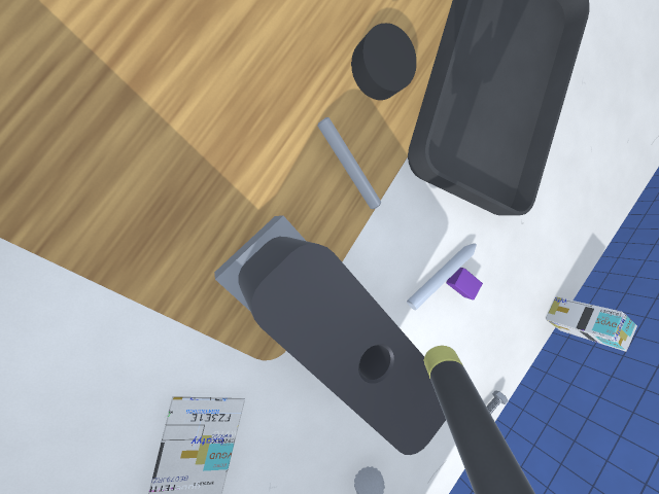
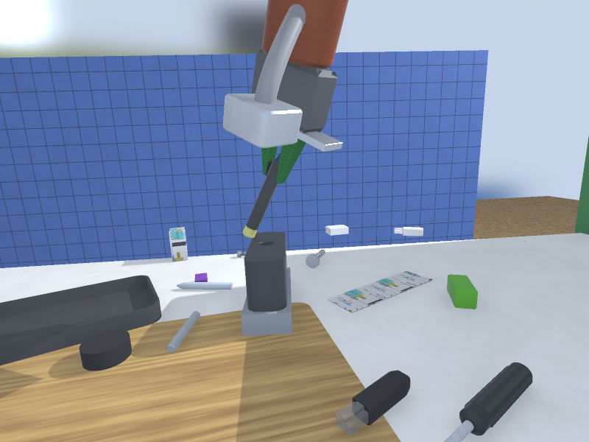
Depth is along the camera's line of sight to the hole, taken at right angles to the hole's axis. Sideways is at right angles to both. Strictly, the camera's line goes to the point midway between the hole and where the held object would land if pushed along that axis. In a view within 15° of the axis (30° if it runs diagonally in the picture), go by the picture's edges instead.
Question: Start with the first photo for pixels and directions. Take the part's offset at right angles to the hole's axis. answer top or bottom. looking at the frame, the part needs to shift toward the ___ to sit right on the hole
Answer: bottom
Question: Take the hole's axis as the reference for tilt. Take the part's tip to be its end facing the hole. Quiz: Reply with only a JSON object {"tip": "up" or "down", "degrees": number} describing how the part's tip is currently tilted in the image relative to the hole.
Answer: {"tip": "up", "degrees": 24.6}
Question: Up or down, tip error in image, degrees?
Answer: Up 24.6°
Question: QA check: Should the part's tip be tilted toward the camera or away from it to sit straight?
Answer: The tip should be tilted 12.0° toward the camera.
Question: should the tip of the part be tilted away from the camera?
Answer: no
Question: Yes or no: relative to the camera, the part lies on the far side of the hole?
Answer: Yes
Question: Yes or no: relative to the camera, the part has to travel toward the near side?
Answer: Yes
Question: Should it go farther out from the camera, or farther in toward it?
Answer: Farther in toward the camera, 21.9 mm.
